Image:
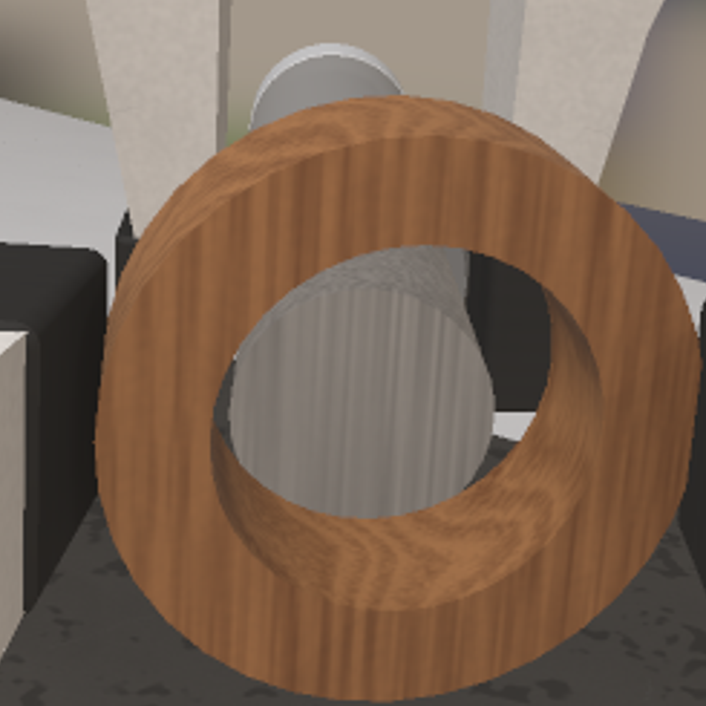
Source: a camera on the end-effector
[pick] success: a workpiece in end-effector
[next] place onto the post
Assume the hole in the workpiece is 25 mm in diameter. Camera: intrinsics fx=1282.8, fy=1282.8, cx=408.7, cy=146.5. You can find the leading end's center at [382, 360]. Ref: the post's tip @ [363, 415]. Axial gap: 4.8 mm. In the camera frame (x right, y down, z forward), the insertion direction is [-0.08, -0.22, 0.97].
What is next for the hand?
Tilt the workpiece's tail end 5.5 degrees to the left and 2.9 degrees nearer to the camera, pivoting on its leading end. Move the workpiece 1.9 mm to the left and 6.2 mm further from the camera. Then guide it straight on.

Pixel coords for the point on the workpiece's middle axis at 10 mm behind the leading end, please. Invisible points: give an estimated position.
[408, 425]

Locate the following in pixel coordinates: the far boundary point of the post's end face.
[379, 534]

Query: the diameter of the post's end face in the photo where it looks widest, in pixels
265

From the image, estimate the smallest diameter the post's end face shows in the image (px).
244

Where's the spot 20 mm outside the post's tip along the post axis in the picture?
[378, 555]

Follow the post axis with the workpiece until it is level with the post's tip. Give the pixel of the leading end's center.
[378, 335]

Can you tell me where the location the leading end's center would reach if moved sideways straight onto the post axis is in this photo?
[366, 443]
